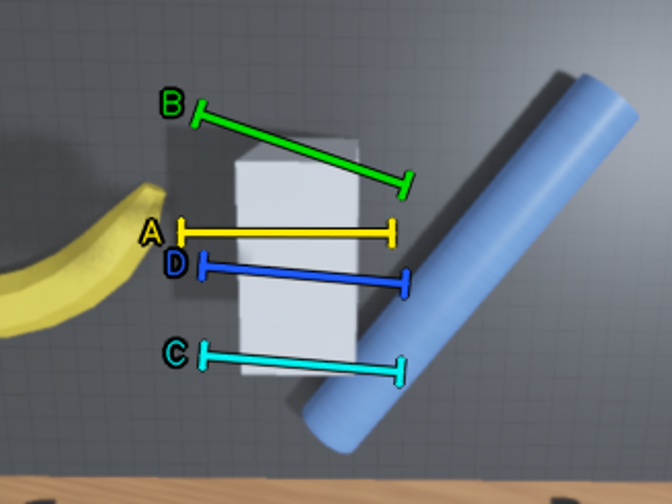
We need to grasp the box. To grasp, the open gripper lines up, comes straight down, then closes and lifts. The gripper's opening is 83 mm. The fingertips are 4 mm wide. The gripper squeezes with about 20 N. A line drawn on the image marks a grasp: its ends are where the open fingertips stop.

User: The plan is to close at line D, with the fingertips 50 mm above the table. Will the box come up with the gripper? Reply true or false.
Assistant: true
